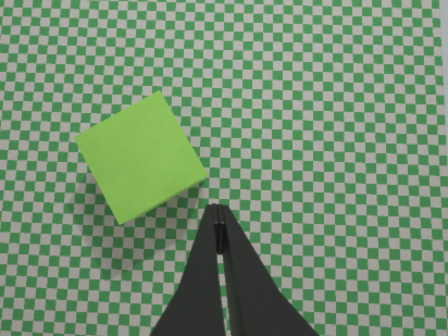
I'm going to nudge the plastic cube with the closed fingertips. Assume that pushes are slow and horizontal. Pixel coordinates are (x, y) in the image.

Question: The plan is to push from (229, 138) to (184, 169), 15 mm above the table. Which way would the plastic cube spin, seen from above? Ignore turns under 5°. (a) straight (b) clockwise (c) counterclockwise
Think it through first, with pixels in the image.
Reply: In the image, it goes mostly left.
The center of mass is at (147, 161).
The push's line passes below the center of mass.
Pushing left, below the center of mass, turns it clockwise.
Answer: b
